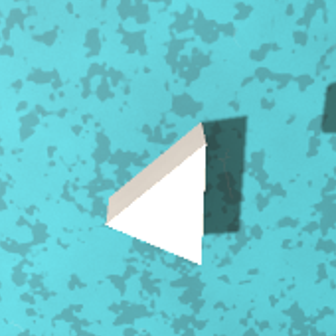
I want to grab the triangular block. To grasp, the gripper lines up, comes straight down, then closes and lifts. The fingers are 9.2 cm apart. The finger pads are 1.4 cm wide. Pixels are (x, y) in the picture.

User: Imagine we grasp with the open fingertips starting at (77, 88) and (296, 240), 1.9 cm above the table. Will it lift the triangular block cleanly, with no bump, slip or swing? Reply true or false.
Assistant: true
